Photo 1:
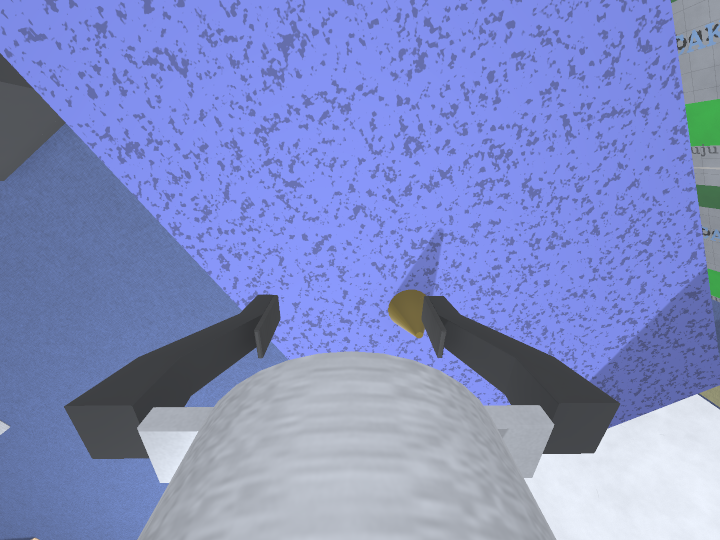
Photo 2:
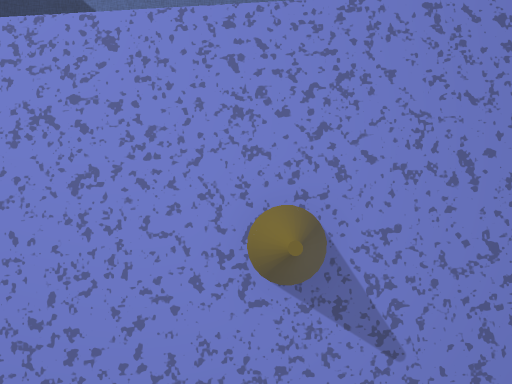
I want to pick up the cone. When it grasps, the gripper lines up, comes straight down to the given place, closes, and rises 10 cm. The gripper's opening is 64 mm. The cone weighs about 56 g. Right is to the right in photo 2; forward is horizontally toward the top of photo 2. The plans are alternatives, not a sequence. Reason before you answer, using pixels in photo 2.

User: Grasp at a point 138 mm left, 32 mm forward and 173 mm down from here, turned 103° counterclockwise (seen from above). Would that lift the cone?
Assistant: Open fingertips: (260, 173) and (357, 202)
Their height above the table: 40 mm
Way in: clear.
Between the pads: nothing. They close 20 mm to the side of it.
Answer: No

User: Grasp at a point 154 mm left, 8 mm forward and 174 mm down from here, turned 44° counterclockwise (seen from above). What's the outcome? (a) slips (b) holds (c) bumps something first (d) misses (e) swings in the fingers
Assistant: Open fingertips: (271, 177) and (297, 275)
Their height above the table: 39 mm
Way in: clear.
The fingers overlap it by 21 mm from their tips.
Width at the pads: 25 mm
Once gripped, the pads press on it about 25° from head-on.
Weight: about 56 g
Center of mass: (289, 245), 1 mm horizontally from the middle of where it's gripped
The pads can hold that.
Answer: b

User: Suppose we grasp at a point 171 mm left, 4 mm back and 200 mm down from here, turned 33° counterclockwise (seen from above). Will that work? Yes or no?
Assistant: Open fingertips: (253, 199) and (258, 291)
Their height above the table: 13 mm
Way in: clear.
The fingers overlap it by 17 mm from their tips.
They meet a corner or a slope.
That's too steep for friction to hold.
Answer: No

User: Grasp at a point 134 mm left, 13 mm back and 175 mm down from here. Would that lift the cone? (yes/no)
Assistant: Open fingertips: (291, 304) and (340, 215)
Their height above the table: 38 mm
Way in: clear.
The fingers overlap it by 6 mm from their tips.
They meet a corner or a slope.
That's too steep for friction to hold.
Answer: no

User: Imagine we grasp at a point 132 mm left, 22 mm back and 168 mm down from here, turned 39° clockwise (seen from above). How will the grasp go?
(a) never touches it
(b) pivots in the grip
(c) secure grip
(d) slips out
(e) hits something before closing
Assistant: Open fingertips: (271, 295) and (369, 257)
Their height above the table: 45 mm
Way in: clear.
Between the pads: nothing. They close 5 mm to the side of it.
Answer: a
